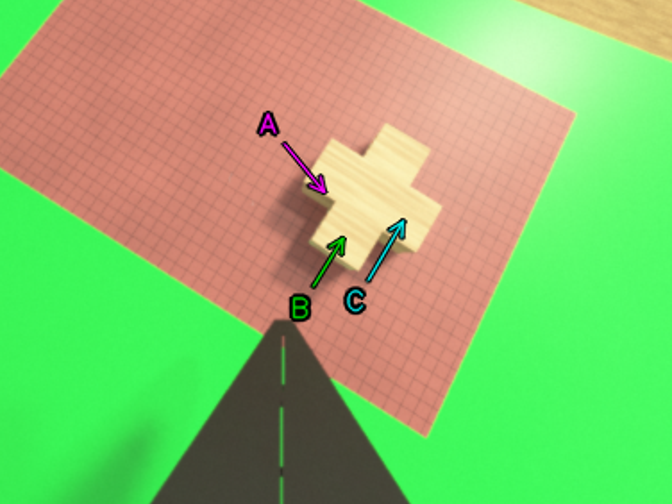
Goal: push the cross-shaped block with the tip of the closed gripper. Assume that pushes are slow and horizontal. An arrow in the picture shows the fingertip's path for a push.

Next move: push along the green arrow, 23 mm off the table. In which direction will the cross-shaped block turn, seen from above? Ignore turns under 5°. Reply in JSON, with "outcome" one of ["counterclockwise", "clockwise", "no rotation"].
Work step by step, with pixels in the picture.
The push goes from (313, 286) to (342, 238).
In the picture, it goes mostly up.
The center of mass is at (366, 198).
The push's line passes through the center of mass.
Pushing up, through the center of mass, slides it with almost no turn.
Answer: {"outcome": "no rotation"}
